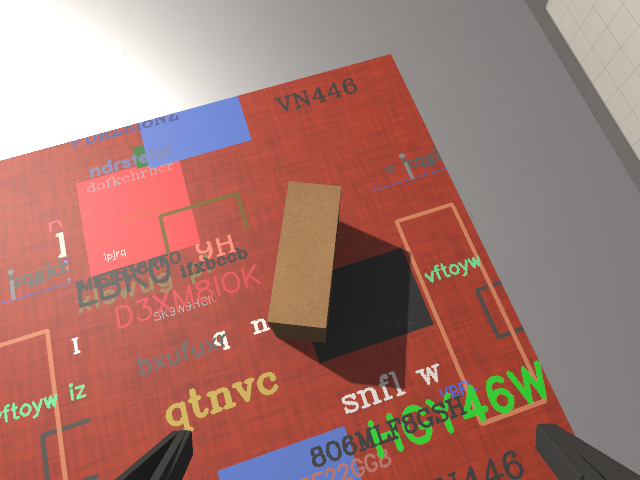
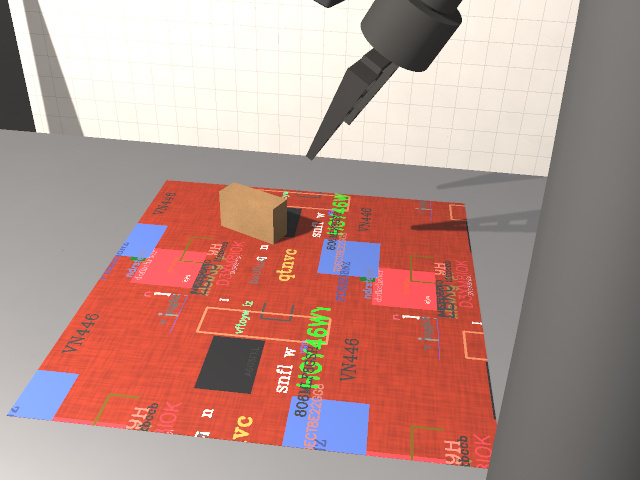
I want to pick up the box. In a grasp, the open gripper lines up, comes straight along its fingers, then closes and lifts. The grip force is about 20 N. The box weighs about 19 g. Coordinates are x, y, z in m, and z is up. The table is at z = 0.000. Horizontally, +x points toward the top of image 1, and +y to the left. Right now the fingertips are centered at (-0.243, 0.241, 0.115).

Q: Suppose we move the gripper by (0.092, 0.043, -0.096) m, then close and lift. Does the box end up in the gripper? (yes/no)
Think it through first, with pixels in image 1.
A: Open fingertips: (176, 240) and (346, 237)
Their height above the table: 0.019 m
Way in: clear.
The fingers overlap it by 0.029 m from their tips.
Width at the pads: 0.028 m
Once gripped, the pads press on it about 5° from head-on.
Weight: about 19 g
Center of mass: (307, 264)
The pads can hold that.
Answer: yes
